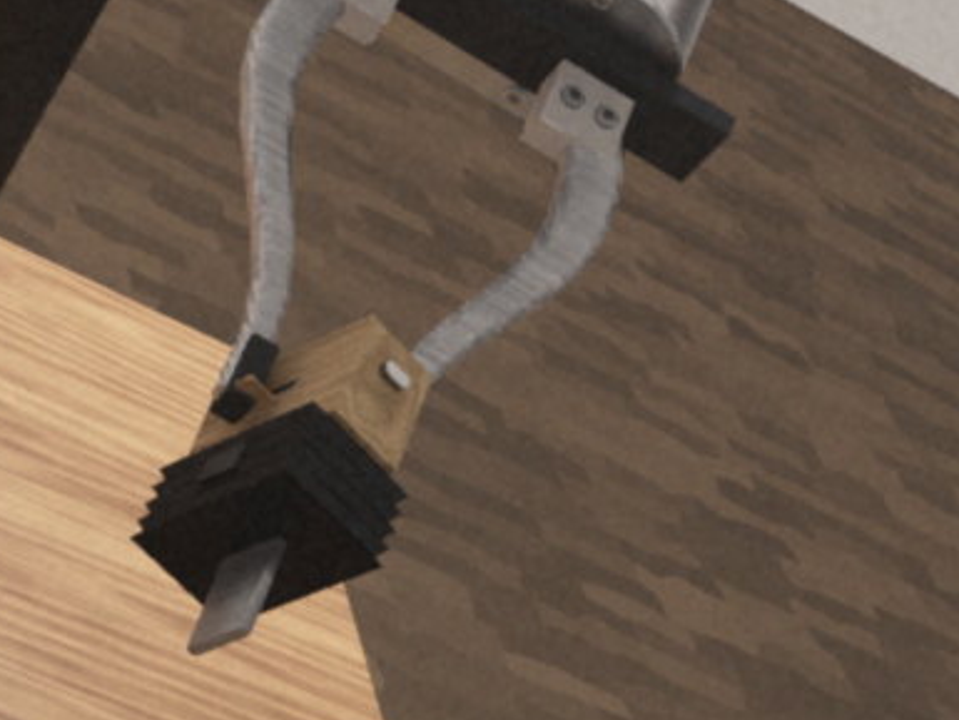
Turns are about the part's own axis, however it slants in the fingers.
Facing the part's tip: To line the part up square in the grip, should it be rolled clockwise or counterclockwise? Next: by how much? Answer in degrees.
Counterclockwise, 20.2 deg
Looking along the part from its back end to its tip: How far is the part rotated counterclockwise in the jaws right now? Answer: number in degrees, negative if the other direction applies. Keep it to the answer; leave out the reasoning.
+20.2
